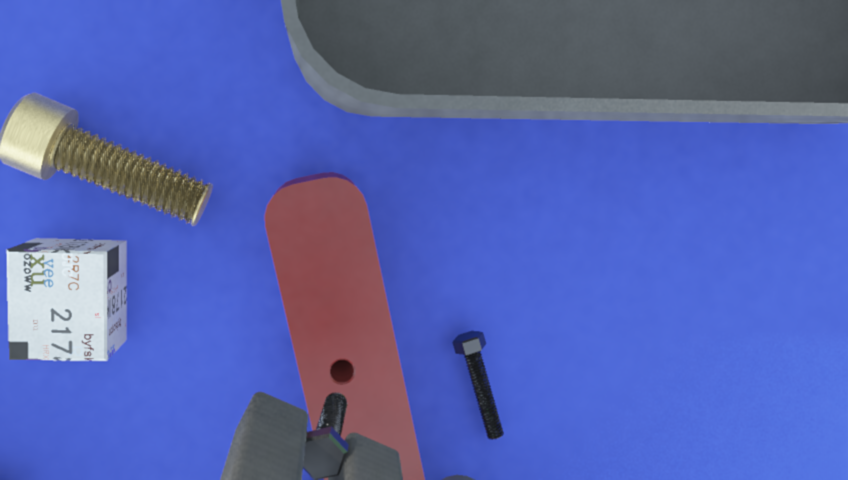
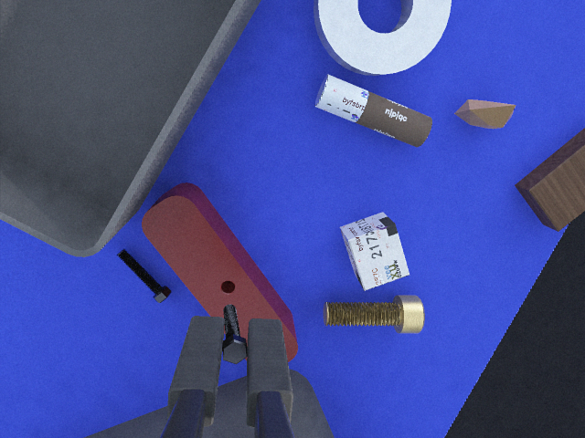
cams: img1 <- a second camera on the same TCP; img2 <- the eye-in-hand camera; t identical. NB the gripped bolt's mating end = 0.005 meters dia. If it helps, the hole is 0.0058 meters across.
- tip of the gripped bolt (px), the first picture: [336, 403]
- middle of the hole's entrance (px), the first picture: [342, 371]
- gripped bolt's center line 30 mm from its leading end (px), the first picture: [321, 457]
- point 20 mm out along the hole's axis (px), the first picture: [345, 399]
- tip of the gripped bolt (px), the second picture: [229, 309]
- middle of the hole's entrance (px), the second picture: [228, 287]
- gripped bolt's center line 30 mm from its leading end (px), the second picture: [235, 352]
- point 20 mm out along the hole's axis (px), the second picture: [225, 309]
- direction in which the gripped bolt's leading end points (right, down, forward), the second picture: [-0.19, -0.25, 0.95]
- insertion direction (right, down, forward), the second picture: [-0.09, -0.28, 0.96]
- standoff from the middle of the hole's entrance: 21.9 mm
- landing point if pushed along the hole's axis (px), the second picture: [232, 285]
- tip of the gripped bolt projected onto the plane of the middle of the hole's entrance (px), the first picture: [333, 372]

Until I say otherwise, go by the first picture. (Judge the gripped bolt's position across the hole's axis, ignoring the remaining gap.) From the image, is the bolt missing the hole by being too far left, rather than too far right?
Yes

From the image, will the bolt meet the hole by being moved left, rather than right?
No

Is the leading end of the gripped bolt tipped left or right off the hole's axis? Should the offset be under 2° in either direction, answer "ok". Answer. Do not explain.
right

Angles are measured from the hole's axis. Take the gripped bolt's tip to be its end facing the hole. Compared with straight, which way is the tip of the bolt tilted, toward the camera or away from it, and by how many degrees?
Away from the camera, 2°

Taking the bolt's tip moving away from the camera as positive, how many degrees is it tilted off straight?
2°

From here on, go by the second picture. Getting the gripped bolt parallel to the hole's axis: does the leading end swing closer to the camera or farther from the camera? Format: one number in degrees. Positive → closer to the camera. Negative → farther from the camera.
2

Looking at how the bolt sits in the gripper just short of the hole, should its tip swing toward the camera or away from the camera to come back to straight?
Its tip should swing 2° toward the camera.

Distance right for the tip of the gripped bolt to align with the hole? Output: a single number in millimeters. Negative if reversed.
-1.6
